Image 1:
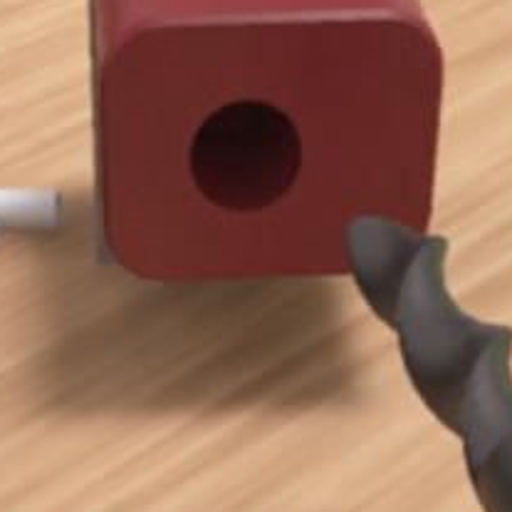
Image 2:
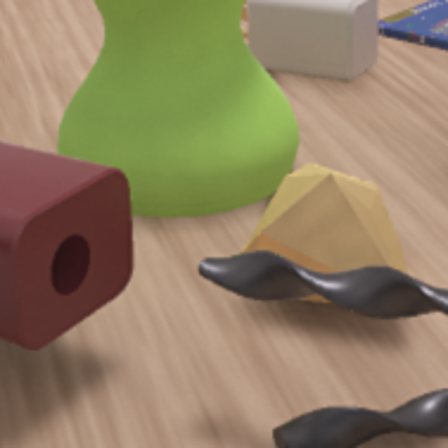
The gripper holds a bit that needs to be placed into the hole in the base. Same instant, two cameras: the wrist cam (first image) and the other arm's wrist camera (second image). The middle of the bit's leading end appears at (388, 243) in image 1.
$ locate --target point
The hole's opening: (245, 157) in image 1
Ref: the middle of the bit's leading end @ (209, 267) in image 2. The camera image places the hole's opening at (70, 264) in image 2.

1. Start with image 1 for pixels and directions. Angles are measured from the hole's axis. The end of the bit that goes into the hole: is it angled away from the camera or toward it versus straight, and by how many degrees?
Away from the camera, 4°
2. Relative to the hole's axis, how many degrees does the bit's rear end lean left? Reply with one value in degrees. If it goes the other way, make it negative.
-5
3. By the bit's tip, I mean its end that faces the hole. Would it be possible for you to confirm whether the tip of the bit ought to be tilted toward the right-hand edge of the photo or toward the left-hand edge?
It ought to be tilted toward the right-hand edge.
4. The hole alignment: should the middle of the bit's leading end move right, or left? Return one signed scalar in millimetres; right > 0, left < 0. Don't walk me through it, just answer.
-13
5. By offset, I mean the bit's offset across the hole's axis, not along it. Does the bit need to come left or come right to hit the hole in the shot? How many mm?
Left, 13 mm
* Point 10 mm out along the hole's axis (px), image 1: (252, 189)
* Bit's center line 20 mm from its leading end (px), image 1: (429, 307)
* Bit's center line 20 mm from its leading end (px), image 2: (294, 279)
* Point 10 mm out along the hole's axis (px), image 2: (107, 276)
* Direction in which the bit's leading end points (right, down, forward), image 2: [-0.79, -0.10, 0.61]
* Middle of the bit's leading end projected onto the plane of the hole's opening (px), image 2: (108, 239)
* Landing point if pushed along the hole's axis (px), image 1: (358, 150)
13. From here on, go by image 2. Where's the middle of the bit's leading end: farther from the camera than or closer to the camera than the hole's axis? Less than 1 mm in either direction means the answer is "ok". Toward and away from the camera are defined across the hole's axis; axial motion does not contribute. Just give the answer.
Farther
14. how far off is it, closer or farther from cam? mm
farther, 11 mm
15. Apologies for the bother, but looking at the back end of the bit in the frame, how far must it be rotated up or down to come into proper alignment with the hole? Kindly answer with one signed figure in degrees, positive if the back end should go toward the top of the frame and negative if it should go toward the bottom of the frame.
-7°
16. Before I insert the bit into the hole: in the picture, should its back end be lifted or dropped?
Dropped
